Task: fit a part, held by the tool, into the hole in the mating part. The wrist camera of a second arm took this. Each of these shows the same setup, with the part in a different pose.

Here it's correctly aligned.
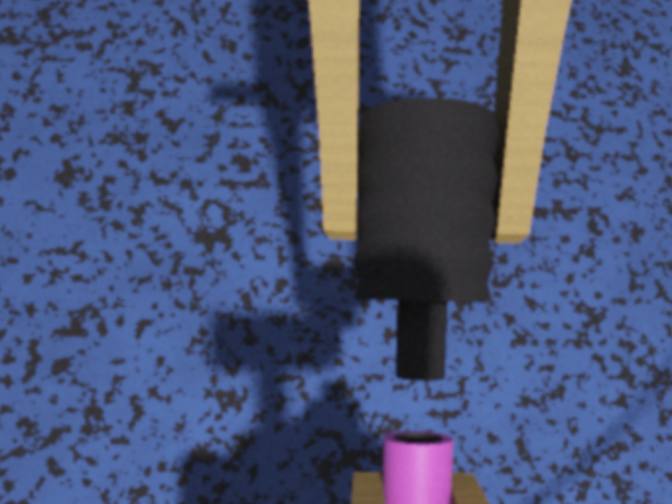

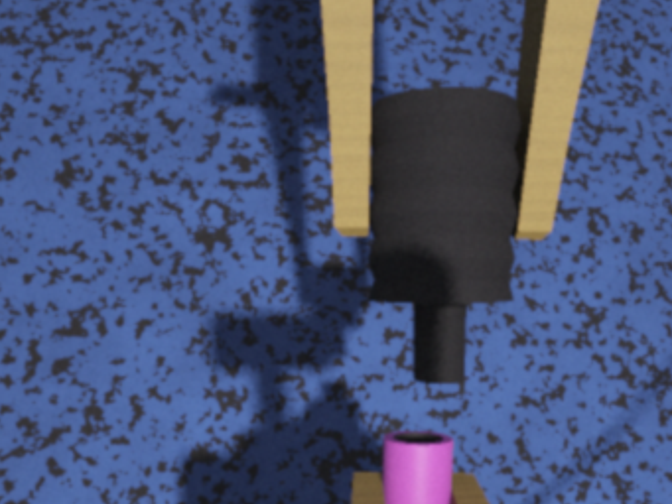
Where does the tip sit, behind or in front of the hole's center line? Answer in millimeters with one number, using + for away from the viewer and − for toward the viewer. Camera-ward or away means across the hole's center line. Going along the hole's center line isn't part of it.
-3.9

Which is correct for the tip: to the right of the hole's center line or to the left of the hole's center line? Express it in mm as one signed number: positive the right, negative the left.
3.3

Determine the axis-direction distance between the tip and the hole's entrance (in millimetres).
11.4 mm

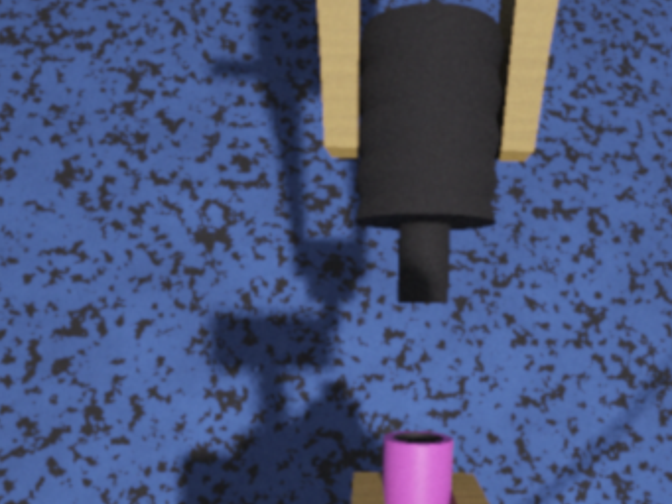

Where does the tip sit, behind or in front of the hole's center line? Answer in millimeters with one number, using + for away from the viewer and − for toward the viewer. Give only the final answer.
0.0

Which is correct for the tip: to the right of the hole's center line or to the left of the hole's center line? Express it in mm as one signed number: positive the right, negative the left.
0.0

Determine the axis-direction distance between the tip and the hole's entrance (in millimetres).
24.6 mm

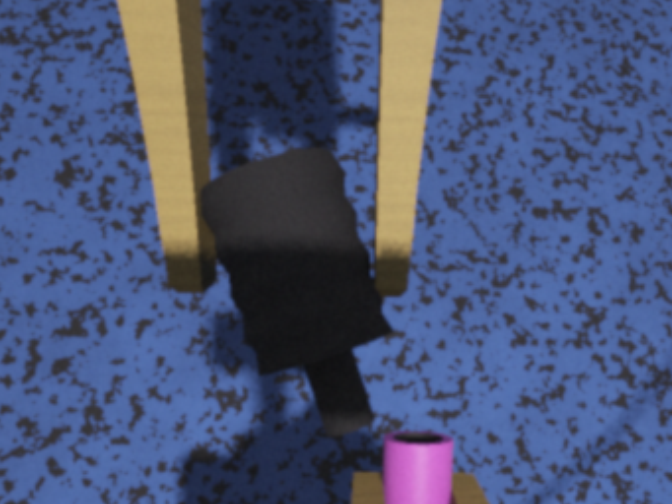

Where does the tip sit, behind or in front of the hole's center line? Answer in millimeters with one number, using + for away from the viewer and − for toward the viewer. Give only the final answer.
-5.2

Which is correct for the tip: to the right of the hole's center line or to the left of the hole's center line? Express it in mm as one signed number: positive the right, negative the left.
-12.2

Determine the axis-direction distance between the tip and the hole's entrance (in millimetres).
2.8 mm

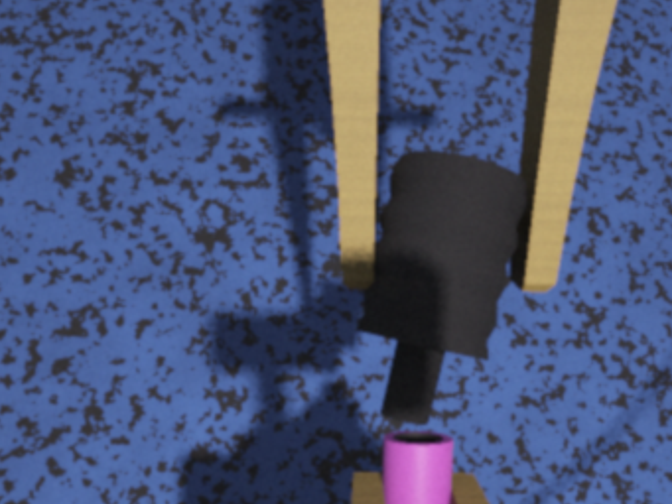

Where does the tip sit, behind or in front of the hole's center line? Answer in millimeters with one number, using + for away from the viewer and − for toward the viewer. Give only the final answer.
-0.2

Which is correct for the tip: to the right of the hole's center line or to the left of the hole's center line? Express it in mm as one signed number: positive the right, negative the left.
-2.7

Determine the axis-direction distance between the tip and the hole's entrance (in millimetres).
3.5 mm

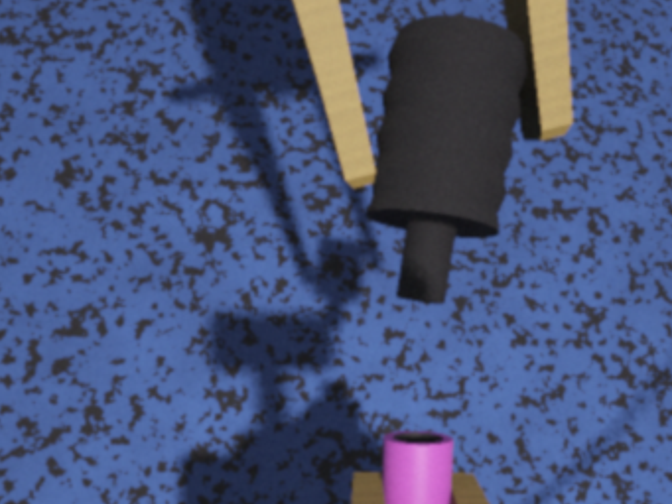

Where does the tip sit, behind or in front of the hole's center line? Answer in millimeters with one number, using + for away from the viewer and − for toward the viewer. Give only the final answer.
4.0

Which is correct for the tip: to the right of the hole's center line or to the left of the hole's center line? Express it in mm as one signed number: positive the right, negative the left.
-0.4

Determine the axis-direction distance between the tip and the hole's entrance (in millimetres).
25.1 mm
